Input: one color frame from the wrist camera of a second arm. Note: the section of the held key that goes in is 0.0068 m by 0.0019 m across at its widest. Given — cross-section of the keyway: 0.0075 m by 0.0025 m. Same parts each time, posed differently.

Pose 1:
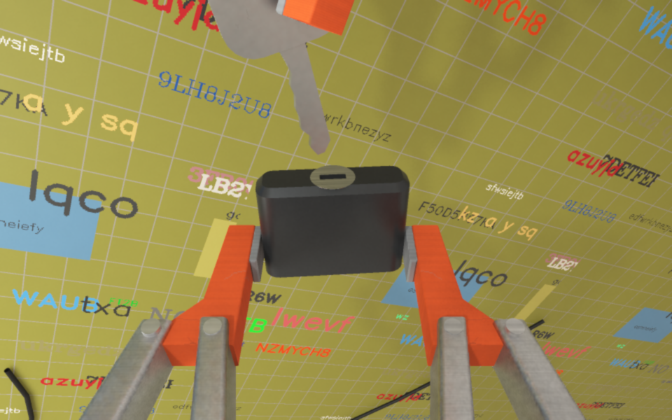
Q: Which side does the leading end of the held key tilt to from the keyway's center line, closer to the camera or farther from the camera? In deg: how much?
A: Farther, 6 deg

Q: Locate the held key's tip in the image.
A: [320, 151]

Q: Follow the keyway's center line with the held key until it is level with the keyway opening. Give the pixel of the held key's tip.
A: [321, 177]

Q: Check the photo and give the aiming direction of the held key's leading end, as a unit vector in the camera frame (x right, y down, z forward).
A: [0.21, 0.72, 0.66]

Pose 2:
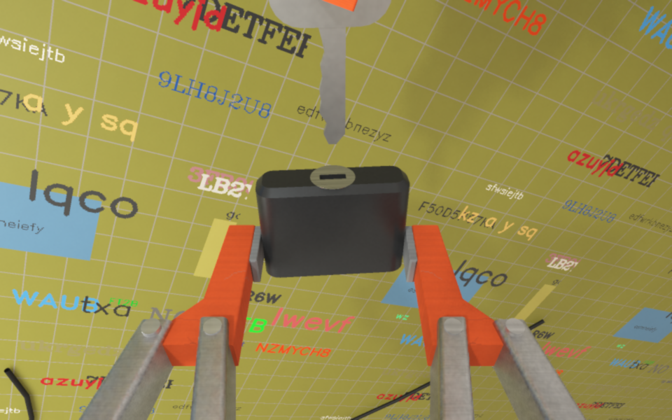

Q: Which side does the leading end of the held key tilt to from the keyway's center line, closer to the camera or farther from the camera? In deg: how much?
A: 0 deg

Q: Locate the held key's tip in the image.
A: [332, 142]

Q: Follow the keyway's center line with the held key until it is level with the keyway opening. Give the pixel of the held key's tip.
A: [332, 176]

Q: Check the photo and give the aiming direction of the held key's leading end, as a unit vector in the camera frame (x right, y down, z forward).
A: [0.01, 0.81, 0.59]

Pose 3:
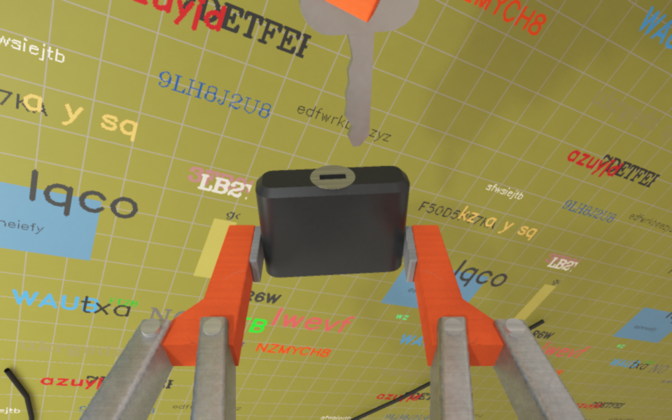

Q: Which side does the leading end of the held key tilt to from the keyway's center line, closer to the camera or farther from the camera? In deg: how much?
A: Farther, 2 deg

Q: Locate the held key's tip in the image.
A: [355, 144]

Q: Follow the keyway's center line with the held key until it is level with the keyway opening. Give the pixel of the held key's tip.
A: [355, 174]

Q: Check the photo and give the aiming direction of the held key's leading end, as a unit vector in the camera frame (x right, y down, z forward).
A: [0.00, 0.79, 0.62]

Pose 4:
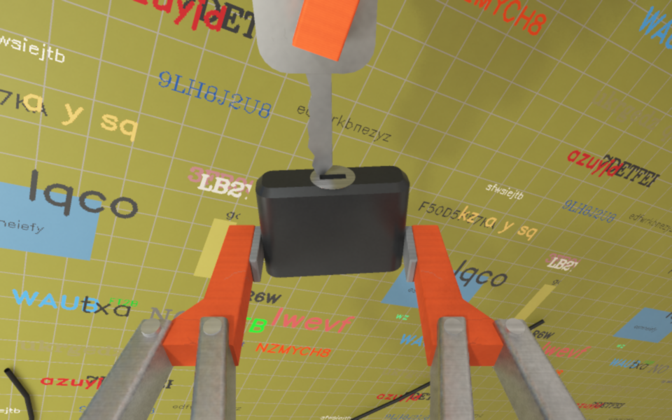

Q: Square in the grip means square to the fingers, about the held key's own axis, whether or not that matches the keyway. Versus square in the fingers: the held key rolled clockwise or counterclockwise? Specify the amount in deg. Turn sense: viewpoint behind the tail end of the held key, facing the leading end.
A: Clockwise, 5 deg

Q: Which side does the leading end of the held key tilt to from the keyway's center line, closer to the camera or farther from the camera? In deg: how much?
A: Farther, 3 deg

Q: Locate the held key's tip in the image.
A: [320, 172]

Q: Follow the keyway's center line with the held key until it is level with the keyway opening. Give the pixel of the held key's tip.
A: [320, 173]

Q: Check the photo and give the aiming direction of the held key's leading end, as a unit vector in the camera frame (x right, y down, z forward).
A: [0.00, 0.77, 0.64]
